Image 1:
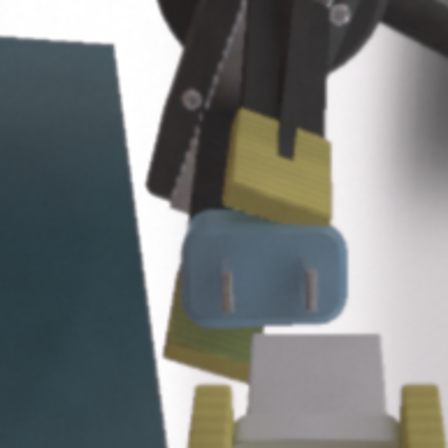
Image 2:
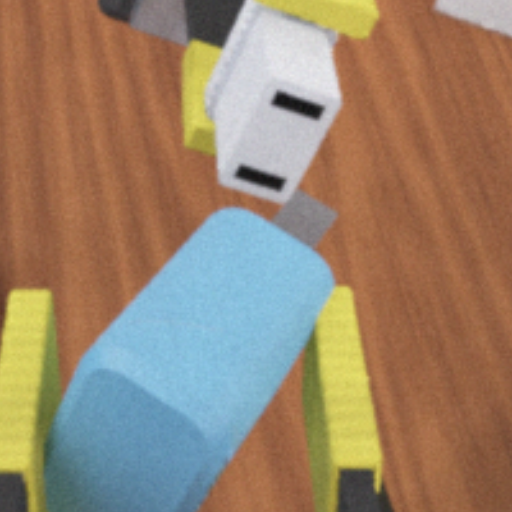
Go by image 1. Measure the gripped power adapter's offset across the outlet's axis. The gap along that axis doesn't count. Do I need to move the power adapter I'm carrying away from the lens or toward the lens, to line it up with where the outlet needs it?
I need to move it away from the lens.
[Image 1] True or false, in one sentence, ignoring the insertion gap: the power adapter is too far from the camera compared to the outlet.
False, it is not too far from the camera.
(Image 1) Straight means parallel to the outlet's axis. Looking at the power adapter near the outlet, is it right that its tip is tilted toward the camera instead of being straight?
Yes
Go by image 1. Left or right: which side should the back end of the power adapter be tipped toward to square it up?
Right
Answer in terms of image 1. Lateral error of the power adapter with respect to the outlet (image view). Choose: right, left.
Left
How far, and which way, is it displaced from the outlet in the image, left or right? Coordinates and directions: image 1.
7 mm left
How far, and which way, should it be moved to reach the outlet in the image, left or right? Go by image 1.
7 mm right
